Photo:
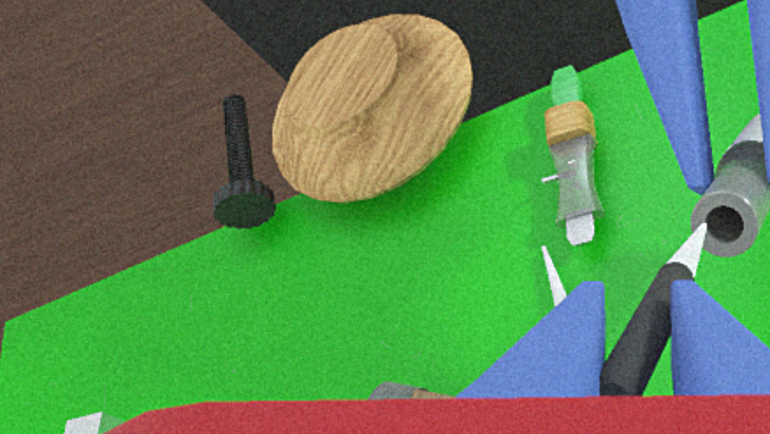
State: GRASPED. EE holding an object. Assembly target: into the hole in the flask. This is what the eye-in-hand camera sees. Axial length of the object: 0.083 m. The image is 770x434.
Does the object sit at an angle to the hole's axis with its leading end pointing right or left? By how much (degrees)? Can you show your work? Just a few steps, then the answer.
Leading end at (704, 225)
50 mm back along its center line: (659, 310)
If it were straight, that would be at (652, 303)
The difference has a component of 7.1 px right
At about 5.73 px/mm, that's 7.1 / 5.73 = 1.2 mm
Its tail end leans asin(1.2 / 50) = 1° that way, so its leading end points left
So: 1 degree left
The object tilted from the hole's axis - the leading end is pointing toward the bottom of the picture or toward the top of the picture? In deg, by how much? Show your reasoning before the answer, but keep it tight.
Leading end at (704, 225)
50 mm back along its center line: (659, 310)
If it were straight, that would be at (652, 303)
The difference has a component of 6.2 px toward the bottom of the picture
At about 5.53 px/mm, that's 6.2 / 5.53 = 1.1 mm
Its tail end leans asin(1.1 / 50) = 1° that way, so its leading end points toward the top of the picture
So: 1 degree up
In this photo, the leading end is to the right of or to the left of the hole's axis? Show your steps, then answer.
Leading end at (704, 225), hole at (724, 224)
Gap along the axis ≈ 2.6 mm
Pushed straight in, it lands at (706, 222)
Its miss has a component of 18.1 px left
Scale that way ≈ 4.49 px/mm
Offset = 18.1 / 4.49 = 4.0 mm
So: Left
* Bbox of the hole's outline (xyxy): [704, 205, 743, 243]
